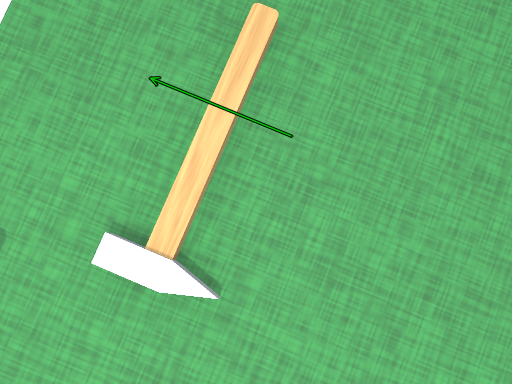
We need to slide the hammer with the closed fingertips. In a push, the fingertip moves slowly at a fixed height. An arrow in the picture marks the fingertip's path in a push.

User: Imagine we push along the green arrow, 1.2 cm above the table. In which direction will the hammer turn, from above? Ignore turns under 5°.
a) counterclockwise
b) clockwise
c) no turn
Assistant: a

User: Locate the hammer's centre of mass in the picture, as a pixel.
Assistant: (157, 249)
